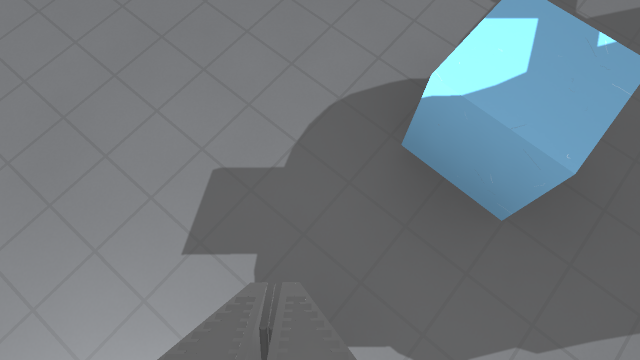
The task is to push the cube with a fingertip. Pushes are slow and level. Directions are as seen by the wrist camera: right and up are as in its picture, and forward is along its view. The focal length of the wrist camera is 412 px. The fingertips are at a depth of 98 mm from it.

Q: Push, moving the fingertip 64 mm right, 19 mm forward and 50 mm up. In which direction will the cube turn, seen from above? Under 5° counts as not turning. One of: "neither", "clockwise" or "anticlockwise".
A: neither

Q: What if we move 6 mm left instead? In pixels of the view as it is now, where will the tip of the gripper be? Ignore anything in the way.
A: (248, 303)

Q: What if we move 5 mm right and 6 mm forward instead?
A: (296, 296)

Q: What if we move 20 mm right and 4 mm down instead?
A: (362, 322)
